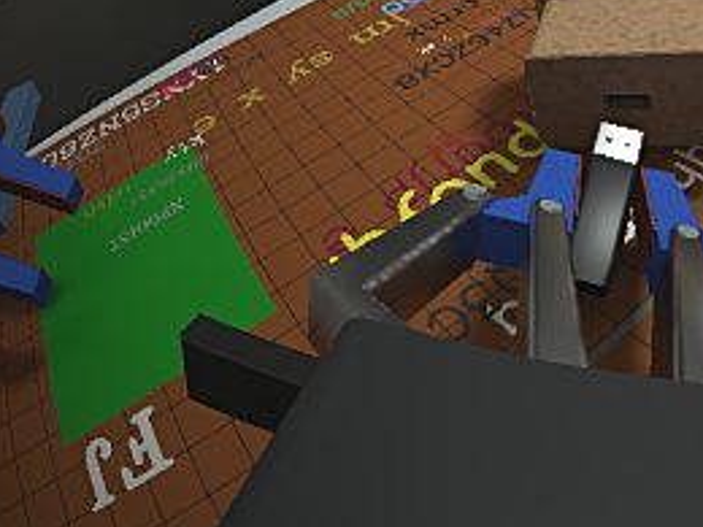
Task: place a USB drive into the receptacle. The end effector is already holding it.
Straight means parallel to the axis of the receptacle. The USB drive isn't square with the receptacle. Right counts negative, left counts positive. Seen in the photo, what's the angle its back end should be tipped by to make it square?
-5°

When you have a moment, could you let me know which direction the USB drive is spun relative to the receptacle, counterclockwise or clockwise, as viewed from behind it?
Clockwise

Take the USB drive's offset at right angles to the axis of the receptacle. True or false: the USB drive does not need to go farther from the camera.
True

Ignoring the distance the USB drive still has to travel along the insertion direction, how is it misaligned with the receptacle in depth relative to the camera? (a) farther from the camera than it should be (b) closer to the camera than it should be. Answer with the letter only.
a

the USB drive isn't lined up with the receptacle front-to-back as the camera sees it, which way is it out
back, away from the camera

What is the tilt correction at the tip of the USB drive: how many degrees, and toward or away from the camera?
8° away from the camera

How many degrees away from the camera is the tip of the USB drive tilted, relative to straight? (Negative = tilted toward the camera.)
-8°
